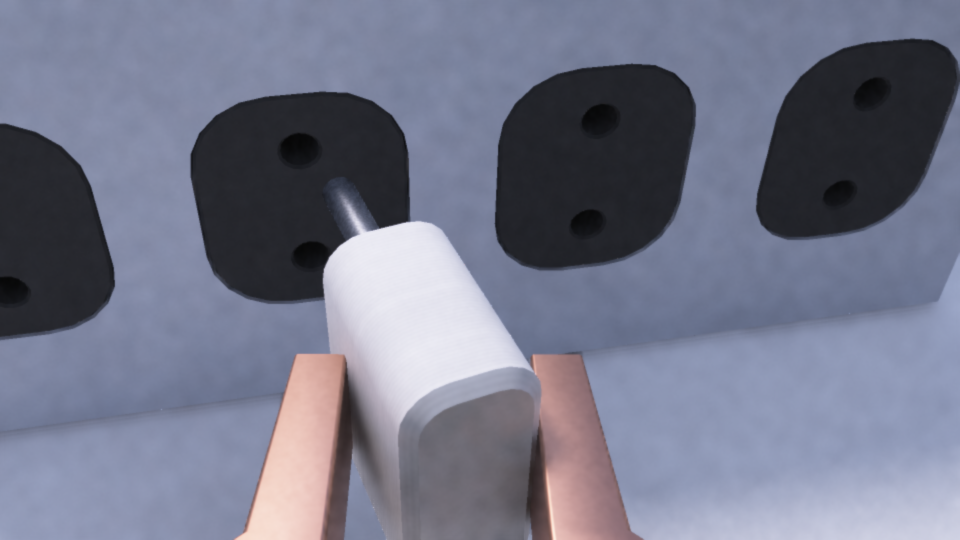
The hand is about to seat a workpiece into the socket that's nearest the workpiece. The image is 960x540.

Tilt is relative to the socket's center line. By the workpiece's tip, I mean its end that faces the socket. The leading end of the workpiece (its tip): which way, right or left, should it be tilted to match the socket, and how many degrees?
Right, 11.5°

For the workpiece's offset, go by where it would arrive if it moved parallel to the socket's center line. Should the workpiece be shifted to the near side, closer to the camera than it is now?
Yes

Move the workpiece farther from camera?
No

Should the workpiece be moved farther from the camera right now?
No

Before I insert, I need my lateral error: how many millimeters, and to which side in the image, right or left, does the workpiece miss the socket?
4.1 mm, right

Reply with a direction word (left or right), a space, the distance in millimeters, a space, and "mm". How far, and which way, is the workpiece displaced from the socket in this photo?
right 4.1 mm
